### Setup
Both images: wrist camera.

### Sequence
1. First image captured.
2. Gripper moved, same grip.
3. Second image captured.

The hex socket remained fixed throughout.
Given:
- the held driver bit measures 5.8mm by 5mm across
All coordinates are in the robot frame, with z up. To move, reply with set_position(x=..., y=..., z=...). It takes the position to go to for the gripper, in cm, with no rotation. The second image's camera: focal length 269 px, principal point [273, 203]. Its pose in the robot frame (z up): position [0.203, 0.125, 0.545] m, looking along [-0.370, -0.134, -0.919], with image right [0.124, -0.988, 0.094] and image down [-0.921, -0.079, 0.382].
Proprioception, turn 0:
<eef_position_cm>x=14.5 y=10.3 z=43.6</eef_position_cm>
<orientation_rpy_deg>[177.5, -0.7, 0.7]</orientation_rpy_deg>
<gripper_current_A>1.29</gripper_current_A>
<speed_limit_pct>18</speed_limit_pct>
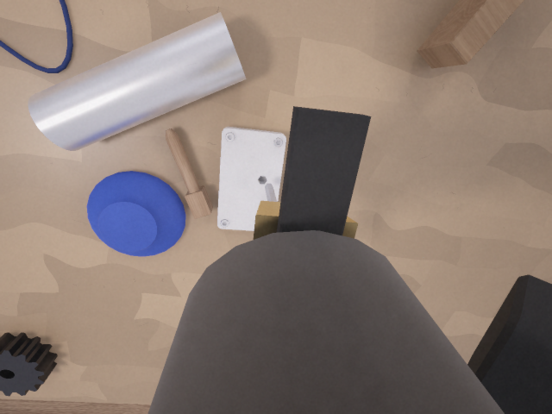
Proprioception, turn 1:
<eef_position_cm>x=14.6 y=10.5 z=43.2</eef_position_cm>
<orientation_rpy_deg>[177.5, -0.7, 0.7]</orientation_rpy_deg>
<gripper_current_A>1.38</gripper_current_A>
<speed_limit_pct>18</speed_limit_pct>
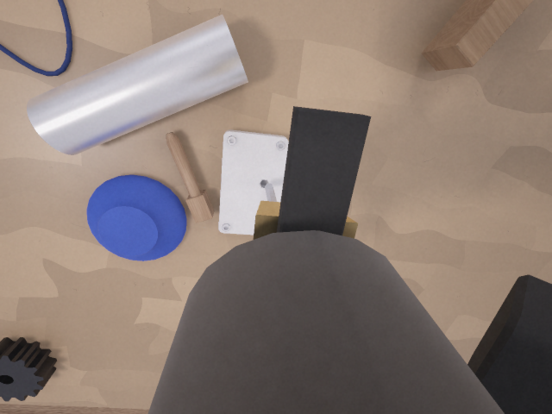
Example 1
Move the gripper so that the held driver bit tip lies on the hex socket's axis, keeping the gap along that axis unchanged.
set_position(x=14.5, y=10.7, z=43.2)
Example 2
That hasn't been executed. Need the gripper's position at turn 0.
x=14.5 y=10.3 z=43.6
